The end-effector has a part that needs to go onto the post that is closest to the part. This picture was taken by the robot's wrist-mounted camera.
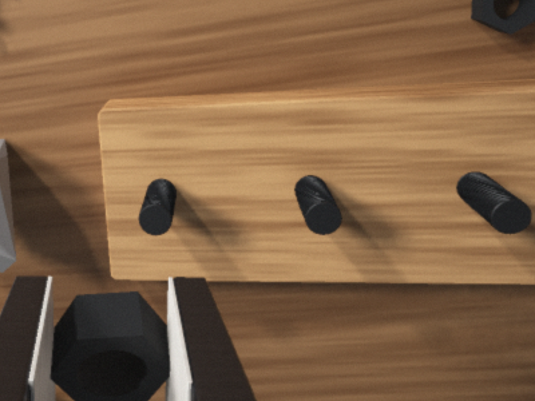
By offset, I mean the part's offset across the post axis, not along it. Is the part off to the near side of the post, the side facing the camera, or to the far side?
near

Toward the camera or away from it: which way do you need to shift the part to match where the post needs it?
Away

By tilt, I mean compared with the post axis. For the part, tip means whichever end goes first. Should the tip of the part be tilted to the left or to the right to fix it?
The tip should be tilted to the right.

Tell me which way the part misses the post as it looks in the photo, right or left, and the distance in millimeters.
Left, 3.5 millimeters

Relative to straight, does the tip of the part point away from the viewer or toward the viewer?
toward

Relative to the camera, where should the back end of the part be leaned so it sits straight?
Toward the camera
